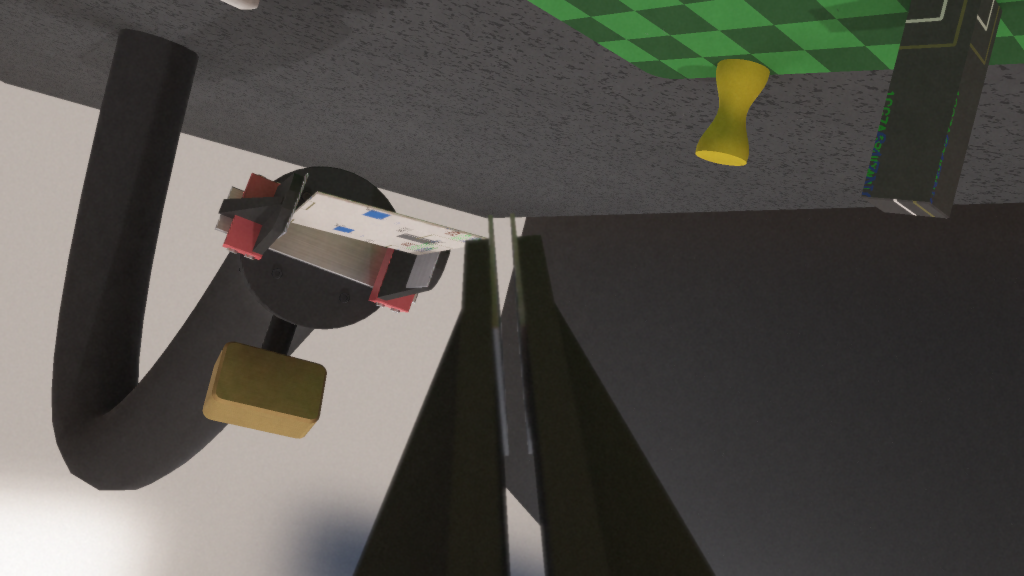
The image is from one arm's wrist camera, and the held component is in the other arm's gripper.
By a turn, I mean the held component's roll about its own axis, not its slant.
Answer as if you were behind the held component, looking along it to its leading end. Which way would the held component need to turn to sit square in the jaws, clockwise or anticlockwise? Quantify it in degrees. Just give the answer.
7 degrees anticlockwise
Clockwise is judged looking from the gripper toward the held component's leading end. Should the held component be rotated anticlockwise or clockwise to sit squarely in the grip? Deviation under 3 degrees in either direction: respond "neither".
Anticlockwise
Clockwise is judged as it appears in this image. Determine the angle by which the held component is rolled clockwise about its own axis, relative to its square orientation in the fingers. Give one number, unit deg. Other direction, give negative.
-7
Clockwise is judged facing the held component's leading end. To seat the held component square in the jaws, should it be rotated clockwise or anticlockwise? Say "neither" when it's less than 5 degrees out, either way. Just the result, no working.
Clockwise
